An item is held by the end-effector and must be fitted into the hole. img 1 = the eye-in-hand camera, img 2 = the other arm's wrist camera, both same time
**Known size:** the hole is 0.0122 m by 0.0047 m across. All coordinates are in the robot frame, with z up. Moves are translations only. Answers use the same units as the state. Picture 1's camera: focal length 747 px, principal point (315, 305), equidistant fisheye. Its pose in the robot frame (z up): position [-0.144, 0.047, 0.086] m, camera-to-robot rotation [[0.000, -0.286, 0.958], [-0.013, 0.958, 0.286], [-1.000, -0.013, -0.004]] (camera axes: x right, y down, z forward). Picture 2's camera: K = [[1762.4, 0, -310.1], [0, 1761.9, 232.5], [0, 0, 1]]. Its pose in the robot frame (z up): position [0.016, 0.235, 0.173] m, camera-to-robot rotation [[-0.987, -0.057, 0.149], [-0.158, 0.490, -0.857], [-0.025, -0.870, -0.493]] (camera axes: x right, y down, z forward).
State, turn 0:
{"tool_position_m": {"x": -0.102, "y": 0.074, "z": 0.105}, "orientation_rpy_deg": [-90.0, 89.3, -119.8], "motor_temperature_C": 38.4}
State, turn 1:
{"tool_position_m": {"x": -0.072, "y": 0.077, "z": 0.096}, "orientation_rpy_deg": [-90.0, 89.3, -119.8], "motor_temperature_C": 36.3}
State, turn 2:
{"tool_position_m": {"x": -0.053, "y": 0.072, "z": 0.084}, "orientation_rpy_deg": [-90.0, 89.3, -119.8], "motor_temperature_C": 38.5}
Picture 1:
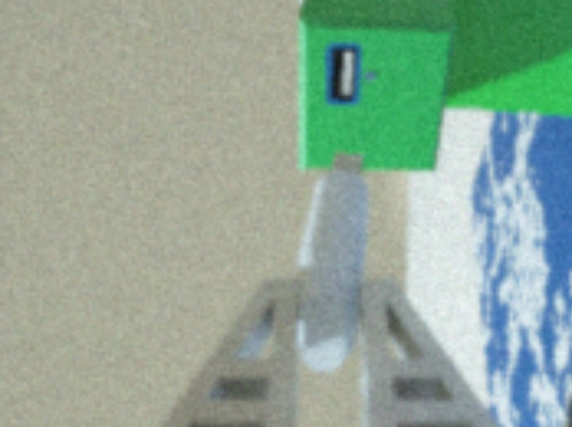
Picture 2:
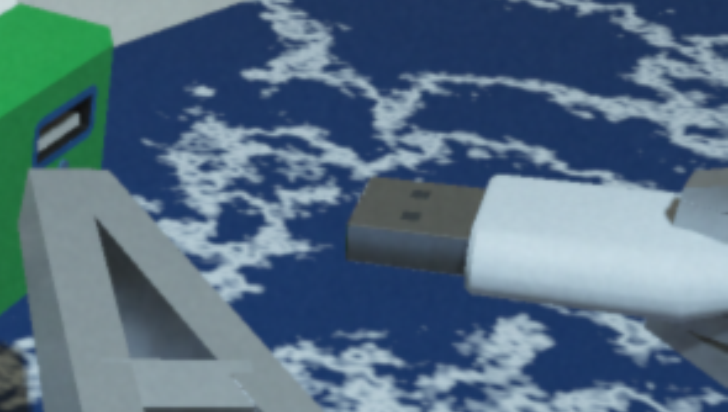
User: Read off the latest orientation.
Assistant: [-90.0, 89.3, -119.8]
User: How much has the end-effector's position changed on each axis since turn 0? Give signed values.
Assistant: {"x": 0.049, "y": -0.002, "z": -0.021}
